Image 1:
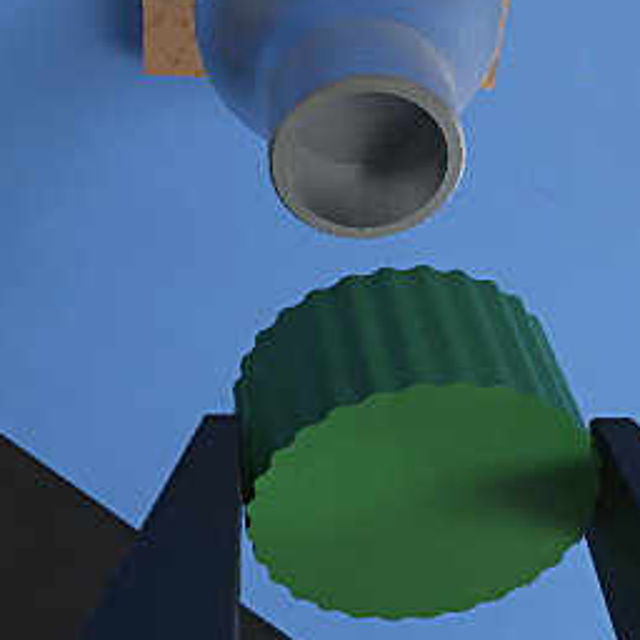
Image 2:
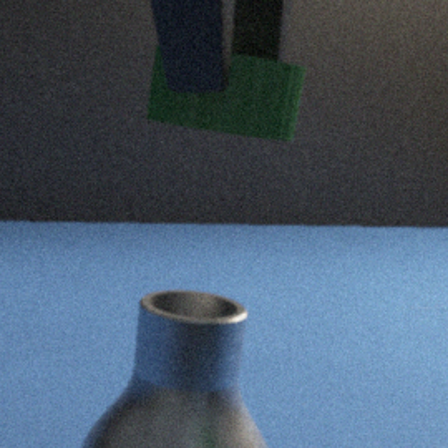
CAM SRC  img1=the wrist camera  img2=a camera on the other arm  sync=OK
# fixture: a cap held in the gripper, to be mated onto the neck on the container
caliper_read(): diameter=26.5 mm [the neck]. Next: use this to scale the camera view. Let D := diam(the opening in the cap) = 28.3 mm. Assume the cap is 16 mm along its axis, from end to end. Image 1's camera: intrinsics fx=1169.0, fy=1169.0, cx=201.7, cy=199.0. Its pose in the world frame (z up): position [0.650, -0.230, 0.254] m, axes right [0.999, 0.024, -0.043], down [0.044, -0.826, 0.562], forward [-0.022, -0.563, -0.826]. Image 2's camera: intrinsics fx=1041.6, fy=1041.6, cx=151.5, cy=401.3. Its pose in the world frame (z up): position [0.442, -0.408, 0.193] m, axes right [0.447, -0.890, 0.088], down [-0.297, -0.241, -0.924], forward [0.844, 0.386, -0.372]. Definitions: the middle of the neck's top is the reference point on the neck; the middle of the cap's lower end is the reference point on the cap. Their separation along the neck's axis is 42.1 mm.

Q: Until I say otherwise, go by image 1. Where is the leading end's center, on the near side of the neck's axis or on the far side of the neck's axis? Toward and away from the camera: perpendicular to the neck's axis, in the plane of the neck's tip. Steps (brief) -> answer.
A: Image 1: leading end at (392, 390), neck at (366, 162)
Image 2: leading end at (219, 129), neck at (193, 304)
Let g be the gap along the axis, d the offset away from image 1's camera, and s the offset to the right in image 1
s ≈ -0.6 mm
In image 1 it looks 24.2 mm out along the axis: 0.54 g + 0.84 d = 24.2
In image 2 it looks 40.1 mm out along the axis: 0.96 g - 0.05 d + 0.28 s = 40.1
Solving: g = 42.0 mm, d = 1.8 mm
=> Far side
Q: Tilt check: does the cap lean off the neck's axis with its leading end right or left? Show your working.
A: Leading end at (392, 390)
10 mm back along its center line: (411, 462)
If it were straight, that would be at (401, 461)
The difference has a component of 9.5 px right
At about 10.27 px/mm, that's 9.5 / 10.27 = 0.9 mm
Its back end leans asin(0.9 / 10) = 5° that way, so its leading end points left
=> Left
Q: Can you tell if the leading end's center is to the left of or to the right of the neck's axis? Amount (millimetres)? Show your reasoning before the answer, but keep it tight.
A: Leading end at (392, 390), neck at (366, 162)
Gap along the axis ≈ 42.1 mm
Pushed straight on, it lands at (363, 173)
Its miss has a component of 4.4 px left
Scale that way ≈ 7.49 px/mm
Offset = 4.4 / 7.49 = 0.6 mm
=> 0.6 mm left
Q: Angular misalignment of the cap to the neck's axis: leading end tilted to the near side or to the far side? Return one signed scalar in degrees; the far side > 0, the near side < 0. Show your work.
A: If it were straight, the cap would be seen about 44° from end-on
It's seen about 46° from end-on
Its back end leans 46 - 44 = 2° to the far side, so its leading end points to the near side
=> -2
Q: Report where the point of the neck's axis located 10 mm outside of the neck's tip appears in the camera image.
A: (372, 204)
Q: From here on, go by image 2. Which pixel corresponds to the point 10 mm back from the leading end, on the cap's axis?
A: (226, 84)
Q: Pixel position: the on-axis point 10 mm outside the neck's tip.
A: (197, 264)
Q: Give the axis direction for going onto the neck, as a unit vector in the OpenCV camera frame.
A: [-0.09, 0.92, 0.37]
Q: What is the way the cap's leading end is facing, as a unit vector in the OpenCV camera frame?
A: [-0.14, 0.95, 0.29]
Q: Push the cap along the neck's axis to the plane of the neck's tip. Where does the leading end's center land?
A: (199, 306)
